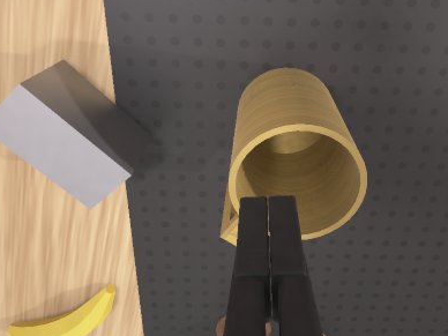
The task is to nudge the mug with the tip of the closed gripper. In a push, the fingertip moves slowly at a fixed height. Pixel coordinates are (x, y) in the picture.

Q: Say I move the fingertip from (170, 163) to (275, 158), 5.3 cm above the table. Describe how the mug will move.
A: It slides along with almost no turn.

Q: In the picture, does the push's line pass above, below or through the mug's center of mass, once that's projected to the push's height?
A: Through it

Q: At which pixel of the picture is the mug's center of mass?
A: (283, 145)

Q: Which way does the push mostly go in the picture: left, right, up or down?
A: right
